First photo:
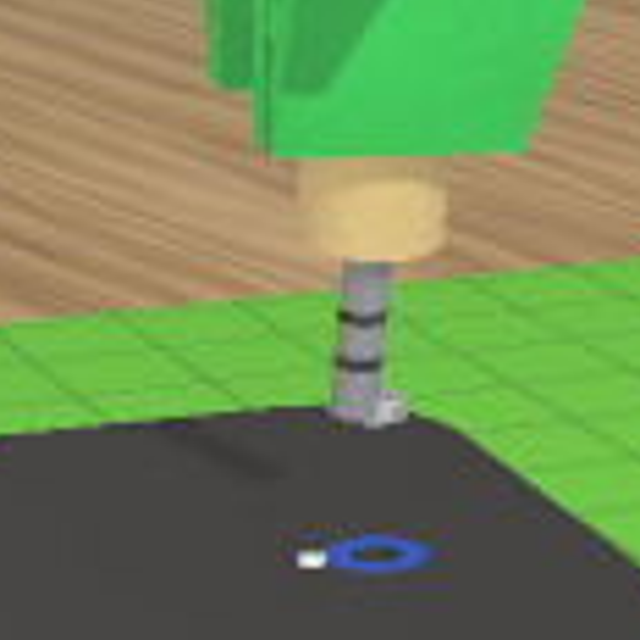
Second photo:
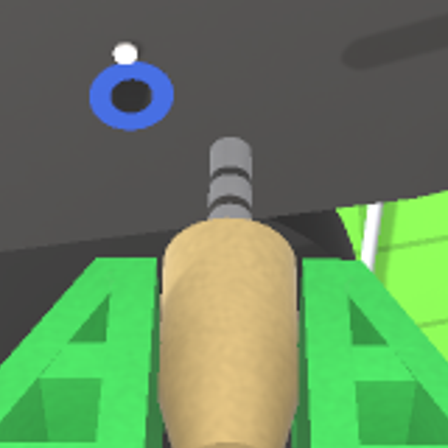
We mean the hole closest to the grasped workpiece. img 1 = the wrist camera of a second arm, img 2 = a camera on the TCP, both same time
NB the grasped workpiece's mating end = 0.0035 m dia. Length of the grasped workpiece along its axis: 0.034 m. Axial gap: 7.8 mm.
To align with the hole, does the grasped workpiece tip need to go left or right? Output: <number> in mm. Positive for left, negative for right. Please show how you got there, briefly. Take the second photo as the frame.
Tip at (230, 148), hole at (131, 96)
Gap along the axis ≈ 7.8 mm
Pushed straight in, it lands at (220, 92)
Its miss has a component of 88.0 px right
Scale that way ≈ 11.29 px/mm
Offset = 88.0 / 11.29 = 7.8 mm
Answer: 7.8
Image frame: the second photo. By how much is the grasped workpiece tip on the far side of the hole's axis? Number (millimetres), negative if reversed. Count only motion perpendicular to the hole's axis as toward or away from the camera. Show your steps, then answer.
The second photo: tip at (230, 148), hole at (131, 96)
The first photo: tip at (353, 417), hole at (375, 554)
Let g be the gap along the axis, d the offset away from the second photo's camera, and s the offset to the right in the second photo
s ≈ 7.8 mm
In the second photo it looks 5.3 mm out along the axis: 0.61 g + 0.79 d - 0.04 s = 5.3
In the first photo it looks 9.8 mm out along the axis: 0.95 g + 0.12 d + 0.29 s = 9.8
Solving: g = 7.8 mm, d = 1.1 mm
Answer: 1.1
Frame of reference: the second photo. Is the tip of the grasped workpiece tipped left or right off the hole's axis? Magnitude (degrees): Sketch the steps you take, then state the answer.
Tip at (230, 148)
30 mm back along its center line: (228, 424)
If it were straight, that would be at (281, 416)
The difference has a component of 53.7 px left
At about 13.94 px/mm, that's 53.7 / 13.94 = 3.9 mm
Its back end leans asin(3.9 / 30) = 7° that way, so its tip points right
Answer: 7° right
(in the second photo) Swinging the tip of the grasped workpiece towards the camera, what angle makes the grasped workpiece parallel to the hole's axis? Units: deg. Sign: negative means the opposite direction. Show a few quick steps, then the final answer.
If it were straight, the grasped workpiece would be seen about 40° from end-on
It's seen about 41° from end-on
Its back end leans 41 - 40 = 1° away from the camera, so its tip points towards the camera
Answer: -1
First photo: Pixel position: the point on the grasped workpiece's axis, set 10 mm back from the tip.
(364, 288)
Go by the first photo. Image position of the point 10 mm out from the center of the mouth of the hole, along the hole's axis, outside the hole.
(379, 417)
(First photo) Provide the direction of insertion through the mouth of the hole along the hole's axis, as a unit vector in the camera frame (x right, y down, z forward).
[-0.06, 0.99, 0.13]
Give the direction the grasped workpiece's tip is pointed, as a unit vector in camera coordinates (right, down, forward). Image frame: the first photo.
[-0.13, 0.96, 0.23]
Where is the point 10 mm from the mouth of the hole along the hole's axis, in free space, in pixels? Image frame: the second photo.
(140, 169)
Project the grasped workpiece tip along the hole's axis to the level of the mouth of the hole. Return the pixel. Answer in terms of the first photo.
(350, 521)
